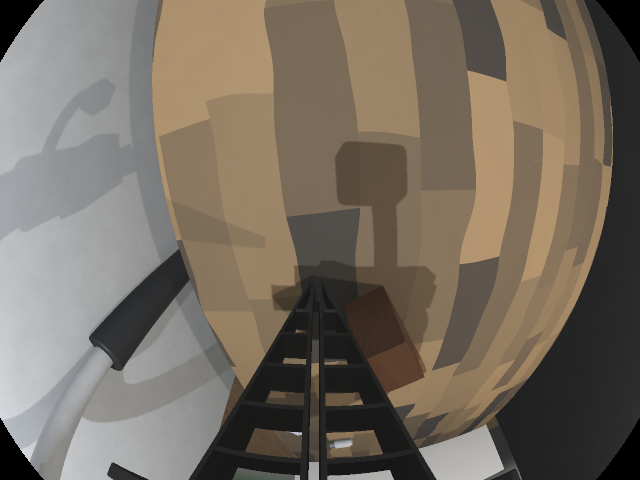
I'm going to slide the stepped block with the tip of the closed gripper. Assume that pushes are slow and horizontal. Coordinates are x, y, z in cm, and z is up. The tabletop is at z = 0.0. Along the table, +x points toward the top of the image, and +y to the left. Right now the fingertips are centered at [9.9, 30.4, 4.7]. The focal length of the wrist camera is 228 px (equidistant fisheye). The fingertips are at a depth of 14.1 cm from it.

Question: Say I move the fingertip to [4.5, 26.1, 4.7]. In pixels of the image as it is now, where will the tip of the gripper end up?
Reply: [373, 342]

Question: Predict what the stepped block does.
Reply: It slides along with almost no turn.
